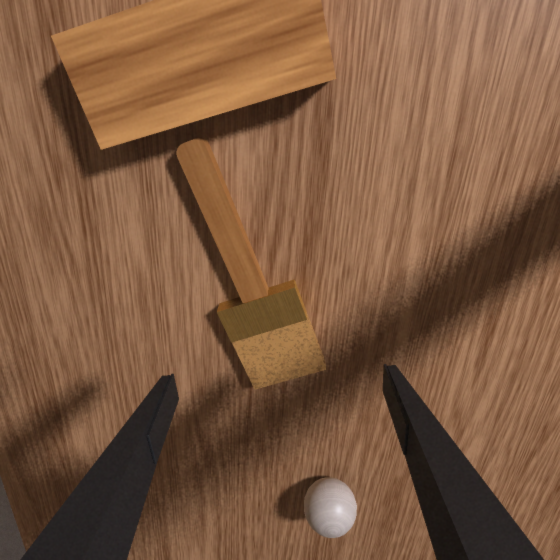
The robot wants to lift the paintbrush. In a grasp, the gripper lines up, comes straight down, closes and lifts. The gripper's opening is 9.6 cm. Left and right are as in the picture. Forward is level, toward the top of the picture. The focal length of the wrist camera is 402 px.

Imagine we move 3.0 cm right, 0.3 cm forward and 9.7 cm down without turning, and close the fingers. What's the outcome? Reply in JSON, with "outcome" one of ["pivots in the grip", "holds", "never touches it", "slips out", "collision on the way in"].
{"outcome": "collision on the way in"}

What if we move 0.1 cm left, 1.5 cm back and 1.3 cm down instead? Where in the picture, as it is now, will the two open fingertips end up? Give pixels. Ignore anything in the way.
[183, 393] and [372, 385]

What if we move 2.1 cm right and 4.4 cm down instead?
[233, 335] and [404, 327]
